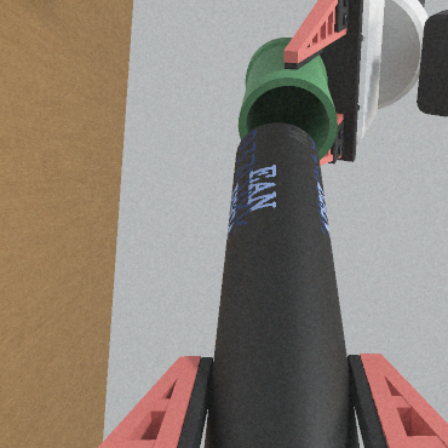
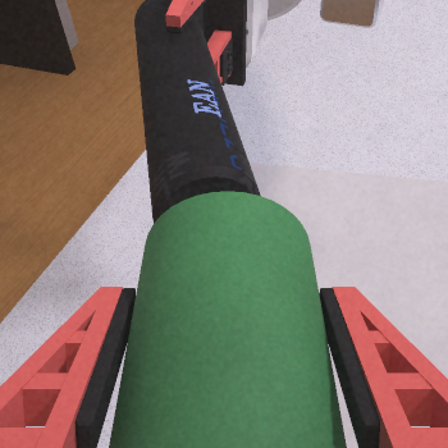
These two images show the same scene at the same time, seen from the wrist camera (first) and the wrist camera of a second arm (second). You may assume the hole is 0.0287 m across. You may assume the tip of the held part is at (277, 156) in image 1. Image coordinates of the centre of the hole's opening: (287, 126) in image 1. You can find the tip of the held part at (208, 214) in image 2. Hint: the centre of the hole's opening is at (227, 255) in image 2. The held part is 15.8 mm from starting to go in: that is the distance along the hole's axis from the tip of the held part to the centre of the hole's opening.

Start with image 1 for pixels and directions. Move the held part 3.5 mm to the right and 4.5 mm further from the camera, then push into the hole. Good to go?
Not yet. That move goes the wrong way. Tilt the held part's tail end 11° nearer to the camera, pivoting on its tip. Move the held part 3.5 mm to the right and 4.5 mm nearer to the camera. Then push it straight in.
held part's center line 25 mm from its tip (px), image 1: (278, 205)
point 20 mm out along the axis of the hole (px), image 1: (288, 147)
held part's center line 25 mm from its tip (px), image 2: (194, 151)
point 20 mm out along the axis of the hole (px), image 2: (227, 191)
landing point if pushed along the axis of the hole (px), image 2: (206, 267)
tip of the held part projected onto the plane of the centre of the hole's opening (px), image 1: (277, 138)
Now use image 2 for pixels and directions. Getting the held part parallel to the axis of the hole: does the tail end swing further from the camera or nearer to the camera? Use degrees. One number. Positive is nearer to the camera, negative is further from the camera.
-1
